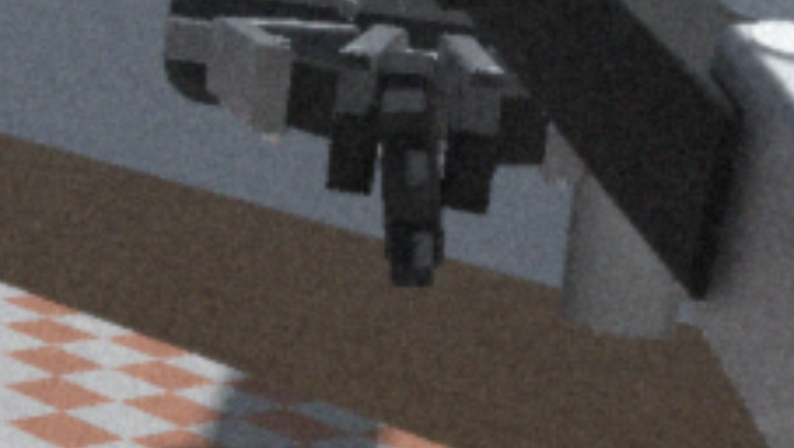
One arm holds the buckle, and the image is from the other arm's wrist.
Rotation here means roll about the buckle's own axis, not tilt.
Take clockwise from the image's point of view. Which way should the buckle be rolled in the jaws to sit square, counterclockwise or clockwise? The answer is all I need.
Clockwise

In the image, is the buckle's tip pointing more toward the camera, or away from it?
Toward
